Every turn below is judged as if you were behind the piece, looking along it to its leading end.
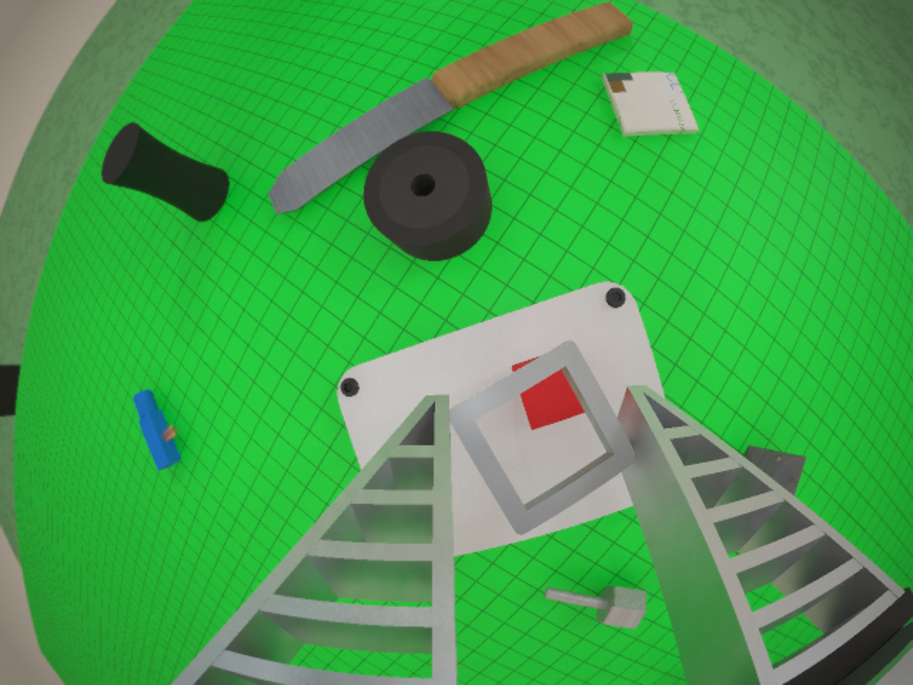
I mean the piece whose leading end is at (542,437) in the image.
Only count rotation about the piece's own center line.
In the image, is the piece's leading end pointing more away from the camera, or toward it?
away
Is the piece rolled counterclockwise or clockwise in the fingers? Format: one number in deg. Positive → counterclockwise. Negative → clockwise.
28
